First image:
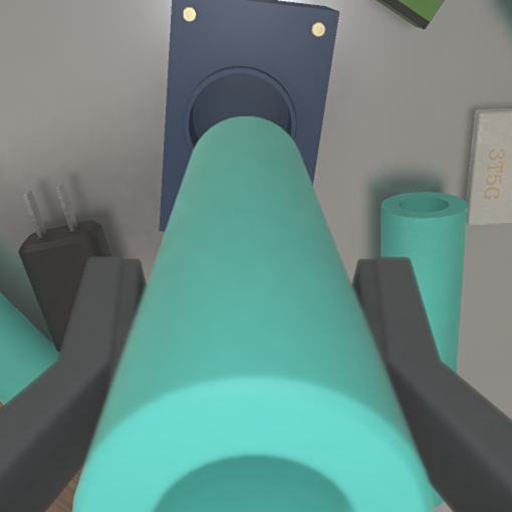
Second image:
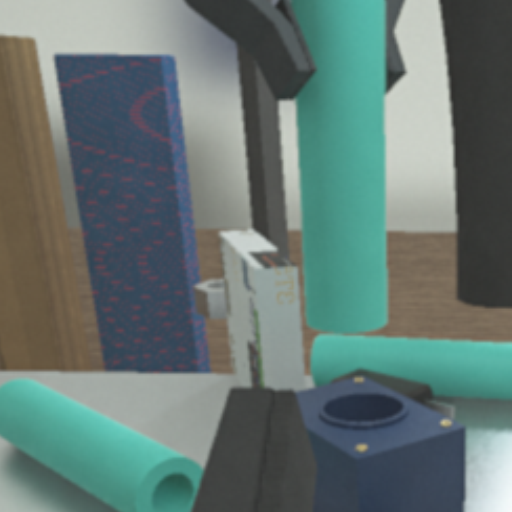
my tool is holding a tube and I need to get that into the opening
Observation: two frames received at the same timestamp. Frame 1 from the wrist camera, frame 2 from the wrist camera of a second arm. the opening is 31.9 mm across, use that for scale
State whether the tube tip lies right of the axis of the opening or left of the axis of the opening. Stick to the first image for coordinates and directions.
right
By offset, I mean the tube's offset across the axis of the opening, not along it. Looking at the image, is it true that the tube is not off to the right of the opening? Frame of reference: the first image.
No
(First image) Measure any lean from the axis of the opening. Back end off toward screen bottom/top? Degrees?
Toward screen top, 2°
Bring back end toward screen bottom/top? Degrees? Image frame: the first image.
Toward screen bottom, 2°
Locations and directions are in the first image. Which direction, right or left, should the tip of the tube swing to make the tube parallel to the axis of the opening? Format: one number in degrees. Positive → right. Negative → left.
0
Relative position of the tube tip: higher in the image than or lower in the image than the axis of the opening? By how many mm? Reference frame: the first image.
5.9 mm lower
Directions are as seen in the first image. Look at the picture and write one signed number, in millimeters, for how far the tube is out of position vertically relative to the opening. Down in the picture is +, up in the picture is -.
+5.9 mm
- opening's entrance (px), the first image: [240, 126]
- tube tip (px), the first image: [246, 175]
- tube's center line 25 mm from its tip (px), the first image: [246, 199]
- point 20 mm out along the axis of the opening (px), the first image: [239, 141]
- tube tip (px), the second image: [346, 321]
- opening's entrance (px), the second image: [363, 407]
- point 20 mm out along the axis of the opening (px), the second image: [361, 358]
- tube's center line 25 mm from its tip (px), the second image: [345, 256]
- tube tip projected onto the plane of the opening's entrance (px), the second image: [350, 404]
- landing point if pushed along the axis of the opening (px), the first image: [246, 145]
